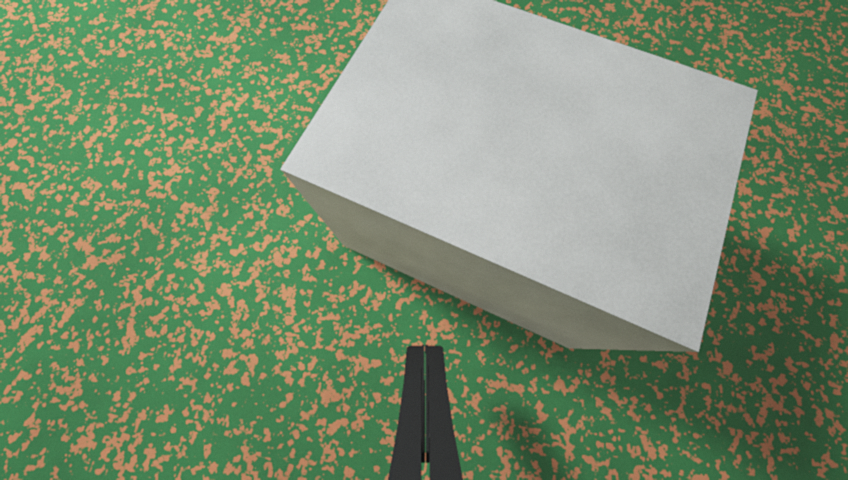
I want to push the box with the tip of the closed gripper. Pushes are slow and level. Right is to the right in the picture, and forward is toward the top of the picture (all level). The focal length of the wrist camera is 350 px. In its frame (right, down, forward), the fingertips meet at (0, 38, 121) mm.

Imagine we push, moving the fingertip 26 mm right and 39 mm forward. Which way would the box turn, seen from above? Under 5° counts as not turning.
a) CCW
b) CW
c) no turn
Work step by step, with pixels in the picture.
The push goes from (424, 349) to (494, 242).
In the picture, it goes mostly up.
The center of mass is at (499, 187).
The push's line passes right of the center of mass.
Pushing up, right of the center of mass, turns it counterclockwise.
Answer: a
